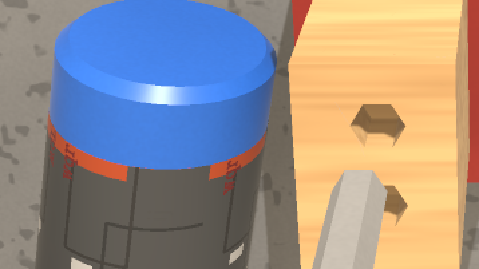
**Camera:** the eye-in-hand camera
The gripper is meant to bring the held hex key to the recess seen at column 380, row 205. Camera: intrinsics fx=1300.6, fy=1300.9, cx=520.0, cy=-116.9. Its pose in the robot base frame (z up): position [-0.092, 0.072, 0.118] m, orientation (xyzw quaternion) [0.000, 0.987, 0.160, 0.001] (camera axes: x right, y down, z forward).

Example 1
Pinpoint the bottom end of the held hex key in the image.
[359, 189]
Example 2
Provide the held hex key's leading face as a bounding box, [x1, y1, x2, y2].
[333, 168, 386, 210]
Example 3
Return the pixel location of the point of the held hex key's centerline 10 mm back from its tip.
[348, 240]
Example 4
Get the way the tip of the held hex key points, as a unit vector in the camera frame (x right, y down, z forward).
[0.00, -0.31, 0.95]
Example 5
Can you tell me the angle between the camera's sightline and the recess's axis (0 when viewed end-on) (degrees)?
33
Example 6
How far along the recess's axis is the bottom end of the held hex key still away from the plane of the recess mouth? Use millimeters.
14.2 mm
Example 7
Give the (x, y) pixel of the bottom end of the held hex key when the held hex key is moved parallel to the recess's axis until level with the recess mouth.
[373, 127]
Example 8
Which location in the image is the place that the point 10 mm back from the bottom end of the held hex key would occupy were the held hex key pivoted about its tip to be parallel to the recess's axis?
[348, 240]
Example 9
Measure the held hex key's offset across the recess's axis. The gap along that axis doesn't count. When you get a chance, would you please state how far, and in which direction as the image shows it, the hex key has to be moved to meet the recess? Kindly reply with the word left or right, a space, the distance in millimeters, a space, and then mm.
right 2.8 mm
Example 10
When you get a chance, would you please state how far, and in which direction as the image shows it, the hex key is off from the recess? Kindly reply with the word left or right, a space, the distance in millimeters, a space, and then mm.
left 2.8 mm
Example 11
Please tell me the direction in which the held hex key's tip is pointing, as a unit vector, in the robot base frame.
[0.00, 0.00, -1.00]
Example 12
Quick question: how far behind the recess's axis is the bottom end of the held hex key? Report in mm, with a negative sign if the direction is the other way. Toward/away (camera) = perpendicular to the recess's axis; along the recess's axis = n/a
-10.8
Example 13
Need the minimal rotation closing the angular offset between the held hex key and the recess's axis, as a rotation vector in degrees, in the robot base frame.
[0, 0, 0]
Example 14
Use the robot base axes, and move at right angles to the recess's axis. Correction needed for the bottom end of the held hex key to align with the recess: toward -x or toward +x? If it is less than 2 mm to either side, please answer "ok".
ok
